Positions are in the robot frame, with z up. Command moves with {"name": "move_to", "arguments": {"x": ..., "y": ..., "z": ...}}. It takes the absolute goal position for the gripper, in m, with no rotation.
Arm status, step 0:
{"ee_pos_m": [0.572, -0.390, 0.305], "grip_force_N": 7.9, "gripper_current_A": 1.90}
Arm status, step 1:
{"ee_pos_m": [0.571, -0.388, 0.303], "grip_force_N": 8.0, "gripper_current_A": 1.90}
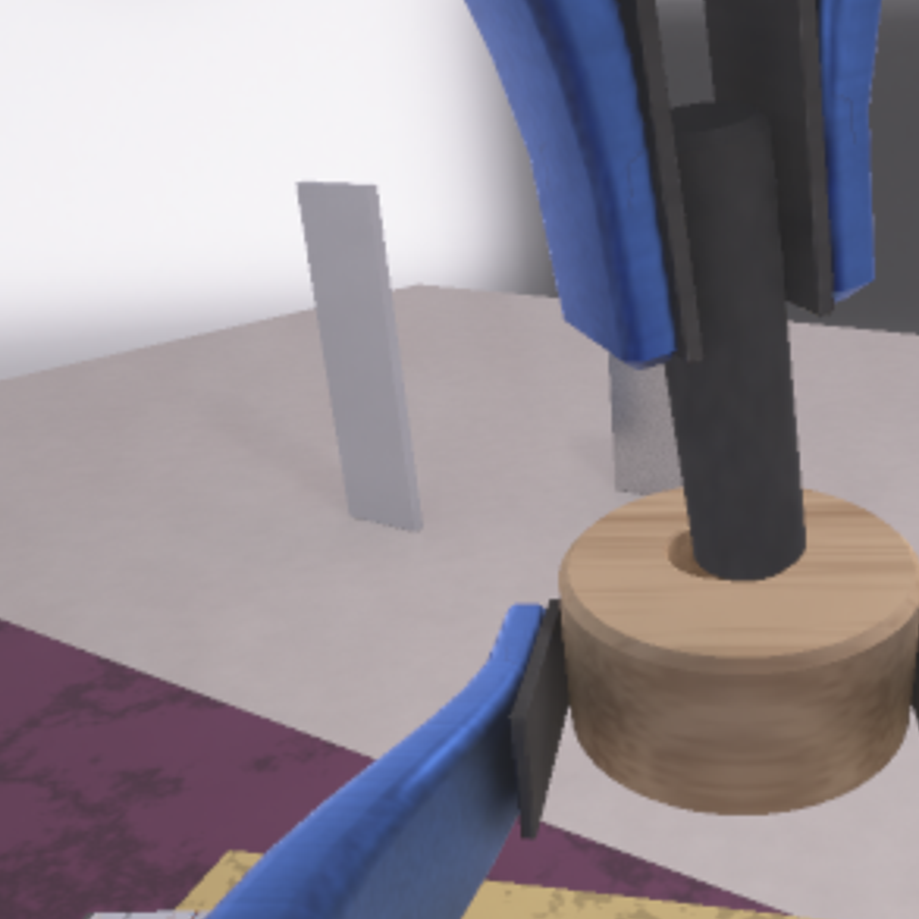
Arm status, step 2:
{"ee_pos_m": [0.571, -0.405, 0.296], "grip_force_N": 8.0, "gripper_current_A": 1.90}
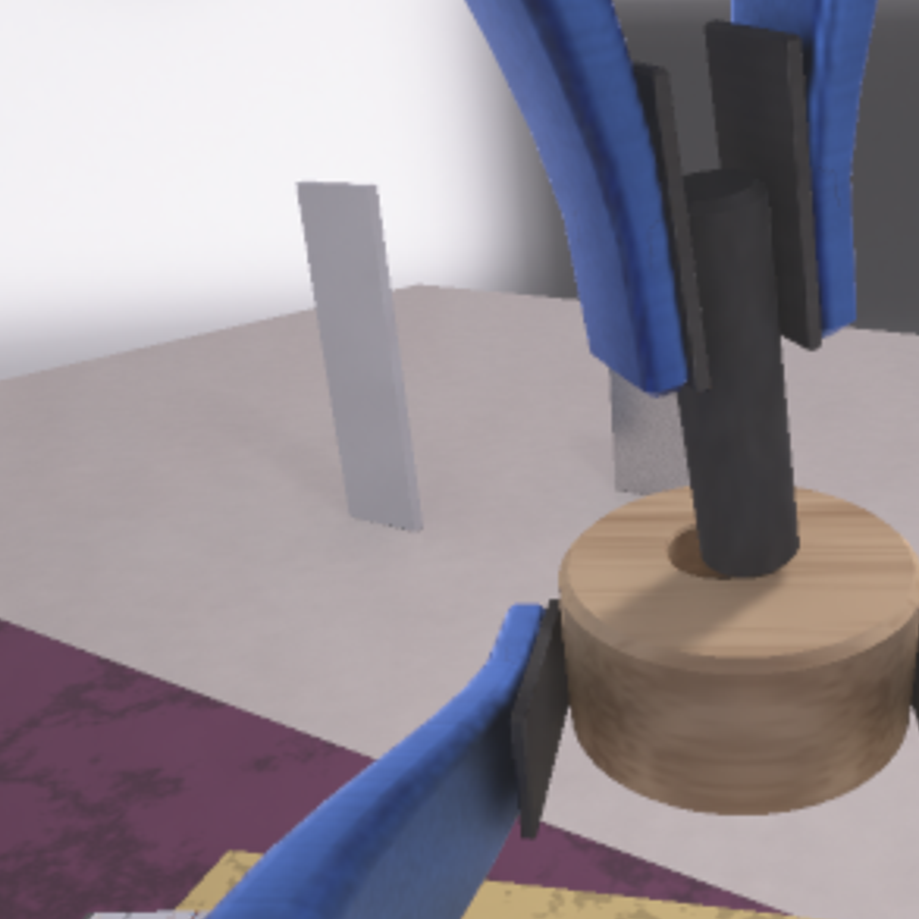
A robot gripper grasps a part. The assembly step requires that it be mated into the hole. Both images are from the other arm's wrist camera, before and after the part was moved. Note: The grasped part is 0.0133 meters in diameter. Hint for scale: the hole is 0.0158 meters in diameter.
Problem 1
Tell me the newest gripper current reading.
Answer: 1.90 A
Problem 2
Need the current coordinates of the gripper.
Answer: [0.571, -0.405, 0.296]
